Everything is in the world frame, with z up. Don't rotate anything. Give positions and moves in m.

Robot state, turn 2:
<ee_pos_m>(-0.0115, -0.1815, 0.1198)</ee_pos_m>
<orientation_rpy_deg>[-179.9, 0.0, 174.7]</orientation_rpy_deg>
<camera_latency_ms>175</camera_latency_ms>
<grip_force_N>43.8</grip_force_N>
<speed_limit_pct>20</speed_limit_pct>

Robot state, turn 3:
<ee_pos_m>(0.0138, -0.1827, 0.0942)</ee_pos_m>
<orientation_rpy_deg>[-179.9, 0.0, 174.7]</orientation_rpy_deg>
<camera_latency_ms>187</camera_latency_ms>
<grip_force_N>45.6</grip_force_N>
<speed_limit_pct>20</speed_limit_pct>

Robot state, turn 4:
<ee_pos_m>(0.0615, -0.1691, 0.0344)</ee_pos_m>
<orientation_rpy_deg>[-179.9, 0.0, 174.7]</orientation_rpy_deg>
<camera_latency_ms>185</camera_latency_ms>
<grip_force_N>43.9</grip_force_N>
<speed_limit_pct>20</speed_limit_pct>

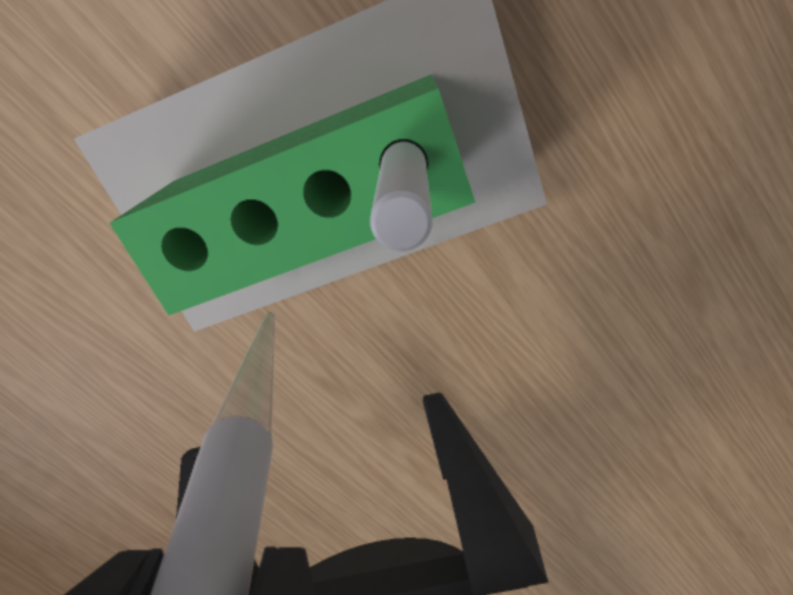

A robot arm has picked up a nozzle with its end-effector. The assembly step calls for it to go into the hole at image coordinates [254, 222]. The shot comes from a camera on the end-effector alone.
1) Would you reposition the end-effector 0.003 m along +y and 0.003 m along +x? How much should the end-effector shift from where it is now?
(0.0030, 0.0030, 0.0000)
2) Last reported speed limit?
20%
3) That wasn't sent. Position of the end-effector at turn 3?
(0.0138, -0.1827, 0.0942)
